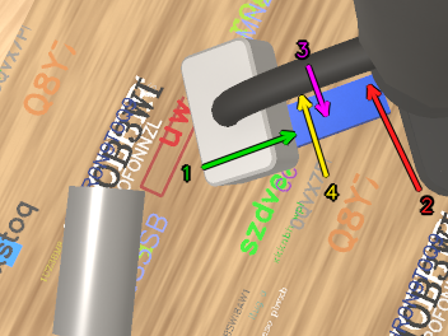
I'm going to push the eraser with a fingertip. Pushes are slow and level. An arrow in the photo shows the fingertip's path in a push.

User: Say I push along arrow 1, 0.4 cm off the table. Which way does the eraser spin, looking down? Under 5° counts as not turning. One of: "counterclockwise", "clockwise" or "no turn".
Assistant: no turn
